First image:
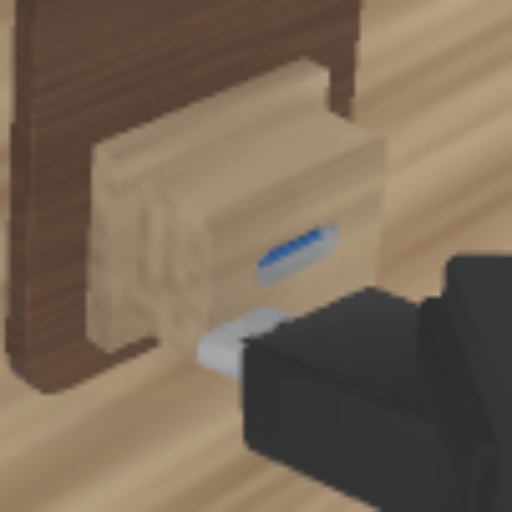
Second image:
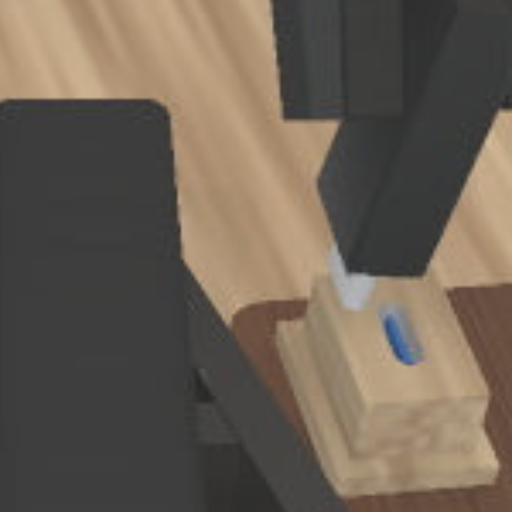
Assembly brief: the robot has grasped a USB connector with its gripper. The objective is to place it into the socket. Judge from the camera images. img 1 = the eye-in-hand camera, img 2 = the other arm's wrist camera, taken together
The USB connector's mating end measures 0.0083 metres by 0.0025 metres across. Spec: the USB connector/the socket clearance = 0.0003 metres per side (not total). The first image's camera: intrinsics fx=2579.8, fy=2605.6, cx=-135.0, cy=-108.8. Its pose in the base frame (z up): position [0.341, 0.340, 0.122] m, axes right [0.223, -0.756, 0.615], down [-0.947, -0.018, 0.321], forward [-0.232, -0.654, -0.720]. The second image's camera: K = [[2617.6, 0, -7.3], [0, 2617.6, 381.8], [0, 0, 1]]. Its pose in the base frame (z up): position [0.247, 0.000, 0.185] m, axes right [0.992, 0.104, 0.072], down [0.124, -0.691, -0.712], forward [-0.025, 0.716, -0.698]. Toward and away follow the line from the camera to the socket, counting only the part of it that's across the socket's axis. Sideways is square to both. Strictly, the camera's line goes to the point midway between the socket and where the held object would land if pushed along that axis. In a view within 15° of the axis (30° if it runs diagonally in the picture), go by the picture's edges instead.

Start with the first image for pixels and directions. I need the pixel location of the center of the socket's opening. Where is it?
(298, 254)

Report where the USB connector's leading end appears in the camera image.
(234, 334)

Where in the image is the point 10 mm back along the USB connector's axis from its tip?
(338, 378)

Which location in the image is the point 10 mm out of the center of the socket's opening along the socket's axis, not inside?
(401, 314)

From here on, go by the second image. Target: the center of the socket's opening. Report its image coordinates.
(400, 333)

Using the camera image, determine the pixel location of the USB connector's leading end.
(345, 284)

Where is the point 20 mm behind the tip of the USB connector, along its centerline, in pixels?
(412, 127)

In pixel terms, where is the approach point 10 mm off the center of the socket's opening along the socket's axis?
(419, 257)

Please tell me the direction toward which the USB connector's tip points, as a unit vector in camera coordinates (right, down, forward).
[-0.22, 0.71, 0.67]

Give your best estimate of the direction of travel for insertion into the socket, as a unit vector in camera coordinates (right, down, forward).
[-0.07, 0.71, 0.70]

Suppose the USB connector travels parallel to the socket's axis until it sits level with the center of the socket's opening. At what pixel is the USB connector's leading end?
(344, 288)

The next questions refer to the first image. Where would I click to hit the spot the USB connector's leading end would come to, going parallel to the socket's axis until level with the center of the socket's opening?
(228, 330)

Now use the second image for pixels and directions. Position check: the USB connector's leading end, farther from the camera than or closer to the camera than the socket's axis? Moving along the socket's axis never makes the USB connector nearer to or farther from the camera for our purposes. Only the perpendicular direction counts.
farther

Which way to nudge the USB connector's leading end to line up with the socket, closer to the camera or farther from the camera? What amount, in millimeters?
4.6 mm closer

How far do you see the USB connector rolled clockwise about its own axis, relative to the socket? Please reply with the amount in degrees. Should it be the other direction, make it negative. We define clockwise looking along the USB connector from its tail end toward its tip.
2

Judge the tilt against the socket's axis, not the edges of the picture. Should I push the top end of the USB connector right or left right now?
Left

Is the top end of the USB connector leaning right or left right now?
Right

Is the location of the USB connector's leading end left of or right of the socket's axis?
left

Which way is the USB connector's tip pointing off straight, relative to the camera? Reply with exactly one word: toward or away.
toward

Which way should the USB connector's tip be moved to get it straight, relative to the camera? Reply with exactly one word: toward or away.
away
